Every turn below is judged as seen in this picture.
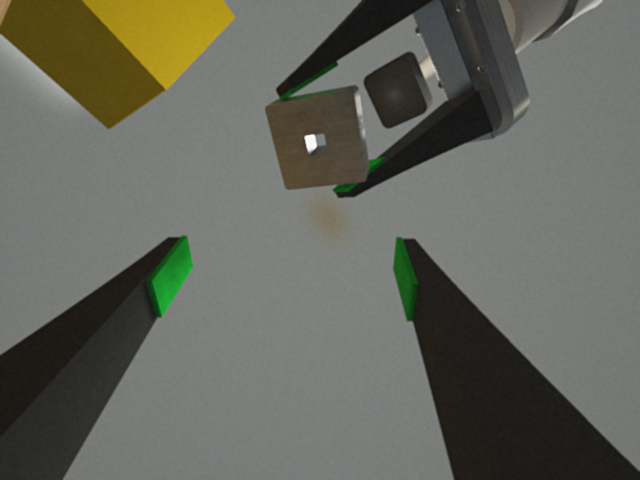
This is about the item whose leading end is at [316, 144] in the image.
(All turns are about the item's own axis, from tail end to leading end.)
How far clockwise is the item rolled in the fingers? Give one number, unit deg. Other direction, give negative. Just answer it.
+19
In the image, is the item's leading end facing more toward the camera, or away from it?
toward
